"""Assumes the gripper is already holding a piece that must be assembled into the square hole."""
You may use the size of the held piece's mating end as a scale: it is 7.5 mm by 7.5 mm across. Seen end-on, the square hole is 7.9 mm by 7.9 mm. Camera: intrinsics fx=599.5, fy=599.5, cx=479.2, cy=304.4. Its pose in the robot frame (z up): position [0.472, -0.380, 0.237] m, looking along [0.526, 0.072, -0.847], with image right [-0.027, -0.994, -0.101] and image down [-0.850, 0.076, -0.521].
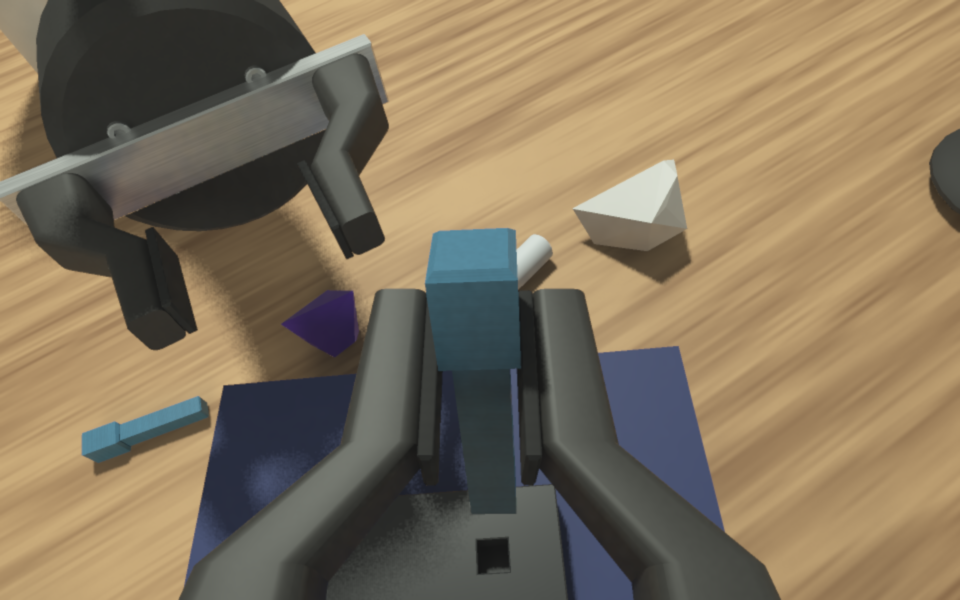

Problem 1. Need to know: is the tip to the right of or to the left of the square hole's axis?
right

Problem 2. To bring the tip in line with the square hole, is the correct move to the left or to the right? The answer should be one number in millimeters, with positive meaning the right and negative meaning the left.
-4.9

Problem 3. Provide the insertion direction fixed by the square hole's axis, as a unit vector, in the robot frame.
[0.00, 0.00, -1.00]

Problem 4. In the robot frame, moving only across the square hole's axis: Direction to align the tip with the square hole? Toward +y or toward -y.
+y

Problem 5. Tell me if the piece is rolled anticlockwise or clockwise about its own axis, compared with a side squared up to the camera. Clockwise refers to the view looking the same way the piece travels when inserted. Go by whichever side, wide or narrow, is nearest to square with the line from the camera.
clockwise

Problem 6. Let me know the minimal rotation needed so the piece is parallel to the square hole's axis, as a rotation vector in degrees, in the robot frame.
[-2, -19, 0]

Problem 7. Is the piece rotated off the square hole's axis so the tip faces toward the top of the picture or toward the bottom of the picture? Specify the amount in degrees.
19° down

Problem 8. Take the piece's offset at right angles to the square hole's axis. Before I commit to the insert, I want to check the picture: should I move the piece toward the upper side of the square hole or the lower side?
Move it toward the lower side in the picture.

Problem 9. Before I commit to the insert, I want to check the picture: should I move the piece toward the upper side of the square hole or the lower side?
Move it toward the lower side in the picture.
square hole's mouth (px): (492, 555)
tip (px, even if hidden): (494, 495)
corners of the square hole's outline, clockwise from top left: (476, 540), (507, 537), (509, 571), (477, 573)
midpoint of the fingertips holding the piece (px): (479, 309)
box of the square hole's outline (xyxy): [476, 537, 509, 573]
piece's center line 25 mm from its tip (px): (485, 396)
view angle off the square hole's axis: 10°
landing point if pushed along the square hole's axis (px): (512, 552)
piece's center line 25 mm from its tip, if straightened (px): (479, 449)
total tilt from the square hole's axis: 19°
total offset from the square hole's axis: 4.9 mm
